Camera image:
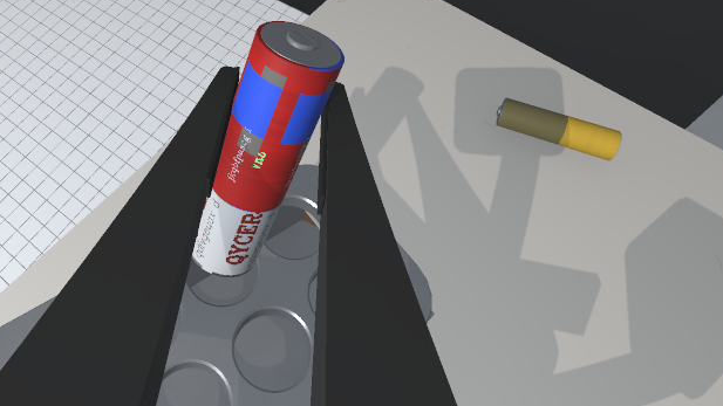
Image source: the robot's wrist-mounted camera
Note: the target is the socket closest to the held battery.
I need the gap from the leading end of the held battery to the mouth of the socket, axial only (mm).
25.2

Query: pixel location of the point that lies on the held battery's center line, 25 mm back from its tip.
[246, 186]

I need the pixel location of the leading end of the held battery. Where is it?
[222, 247]

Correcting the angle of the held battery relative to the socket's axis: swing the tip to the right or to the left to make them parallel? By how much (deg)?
12.3° right

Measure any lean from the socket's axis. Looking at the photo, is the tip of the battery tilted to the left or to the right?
To the left.

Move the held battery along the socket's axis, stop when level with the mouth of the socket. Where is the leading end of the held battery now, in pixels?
[220, 281]

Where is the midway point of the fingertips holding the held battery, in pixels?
[281, 81]

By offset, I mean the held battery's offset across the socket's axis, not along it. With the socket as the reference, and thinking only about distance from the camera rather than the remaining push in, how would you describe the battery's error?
Closer to the camera than the target

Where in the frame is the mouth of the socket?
[222, 268]

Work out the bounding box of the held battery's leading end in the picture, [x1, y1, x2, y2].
[187, 220, 256, 278]

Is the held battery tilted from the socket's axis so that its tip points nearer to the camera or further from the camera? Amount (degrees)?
16.7° nearer

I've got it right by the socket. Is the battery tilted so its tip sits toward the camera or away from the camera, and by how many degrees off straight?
Tip toward the camera, 16.7°
